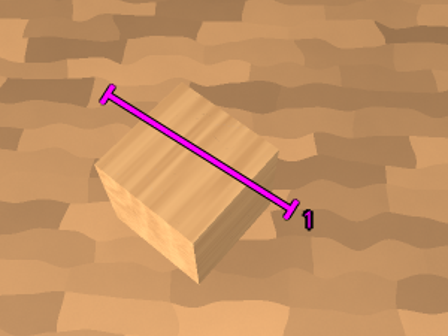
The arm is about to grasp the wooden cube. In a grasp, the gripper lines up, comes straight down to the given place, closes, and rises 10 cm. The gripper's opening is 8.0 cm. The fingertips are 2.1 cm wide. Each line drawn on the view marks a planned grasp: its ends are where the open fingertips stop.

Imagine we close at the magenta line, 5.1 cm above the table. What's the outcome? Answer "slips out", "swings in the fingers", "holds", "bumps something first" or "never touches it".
never touches it
